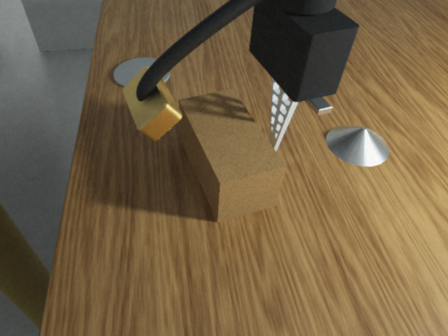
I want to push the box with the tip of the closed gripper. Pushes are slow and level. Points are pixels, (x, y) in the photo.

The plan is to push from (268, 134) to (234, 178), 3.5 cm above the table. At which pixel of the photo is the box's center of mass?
(225, 151)

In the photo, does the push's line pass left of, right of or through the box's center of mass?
Right of it

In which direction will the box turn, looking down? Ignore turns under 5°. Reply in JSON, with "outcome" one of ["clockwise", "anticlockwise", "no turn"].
{"outcome": "clockwise"}
